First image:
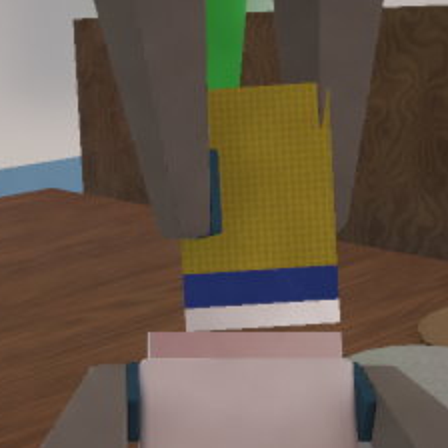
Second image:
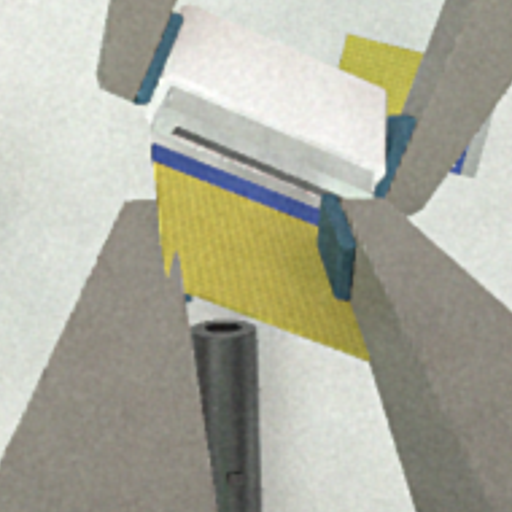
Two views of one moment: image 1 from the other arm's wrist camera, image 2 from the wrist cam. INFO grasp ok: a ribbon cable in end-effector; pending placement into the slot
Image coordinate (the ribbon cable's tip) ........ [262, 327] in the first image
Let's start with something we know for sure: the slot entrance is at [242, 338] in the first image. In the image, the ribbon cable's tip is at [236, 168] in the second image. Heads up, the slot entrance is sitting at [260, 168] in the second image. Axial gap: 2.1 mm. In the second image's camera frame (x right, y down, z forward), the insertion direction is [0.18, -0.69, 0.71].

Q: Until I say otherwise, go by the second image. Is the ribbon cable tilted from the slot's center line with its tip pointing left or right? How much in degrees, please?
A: 10° left
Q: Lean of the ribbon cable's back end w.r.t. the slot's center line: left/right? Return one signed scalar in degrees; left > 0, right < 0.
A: -10
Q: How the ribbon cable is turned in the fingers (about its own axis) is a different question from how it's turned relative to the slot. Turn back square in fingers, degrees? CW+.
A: -24°
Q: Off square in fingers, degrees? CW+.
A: +24°
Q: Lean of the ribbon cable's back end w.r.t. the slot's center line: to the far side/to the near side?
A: near side
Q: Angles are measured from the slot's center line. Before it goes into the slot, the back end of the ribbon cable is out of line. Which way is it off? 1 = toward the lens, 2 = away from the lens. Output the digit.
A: 1
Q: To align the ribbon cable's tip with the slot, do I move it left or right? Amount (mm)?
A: 3.5 mm right
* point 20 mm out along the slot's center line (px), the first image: [238, 233]
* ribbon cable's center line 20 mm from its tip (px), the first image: [256, 212]
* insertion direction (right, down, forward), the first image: [0.00, 0.96, -0.28]
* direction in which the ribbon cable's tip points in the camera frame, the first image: [0.06, 1.00, 0.06]
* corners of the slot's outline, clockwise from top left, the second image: [176, 127], [348, 200], [342, 207], [171, 134]
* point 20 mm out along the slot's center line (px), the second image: [247, 267]
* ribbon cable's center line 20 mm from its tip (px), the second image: [252, 234]
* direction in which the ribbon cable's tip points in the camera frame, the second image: [-0.01, -0.46, 0.89]
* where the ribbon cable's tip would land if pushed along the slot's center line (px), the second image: [237, 158]
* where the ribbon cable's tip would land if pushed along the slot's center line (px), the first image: [263, 338]
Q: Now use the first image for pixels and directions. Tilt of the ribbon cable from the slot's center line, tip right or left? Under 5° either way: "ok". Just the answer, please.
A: ok
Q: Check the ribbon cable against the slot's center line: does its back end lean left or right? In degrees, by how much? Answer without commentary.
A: 1° left
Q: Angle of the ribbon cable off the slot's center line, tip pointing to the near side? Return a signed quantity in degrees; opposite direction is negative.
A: -20
